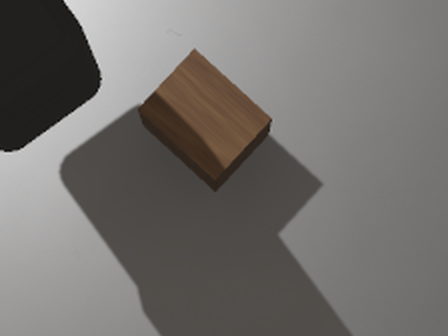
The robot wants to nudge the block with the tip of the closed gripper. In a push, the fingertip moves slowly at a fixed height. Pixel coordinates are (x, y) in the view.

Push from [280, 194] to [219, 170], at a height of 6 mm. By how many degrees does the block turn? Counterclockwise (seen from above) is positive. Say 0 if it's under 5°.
-19

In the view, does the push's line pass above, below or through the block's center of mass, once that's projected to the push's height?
Below it

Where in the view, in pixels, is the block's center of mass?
[205, 122]

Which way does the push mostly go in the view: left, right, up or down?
left
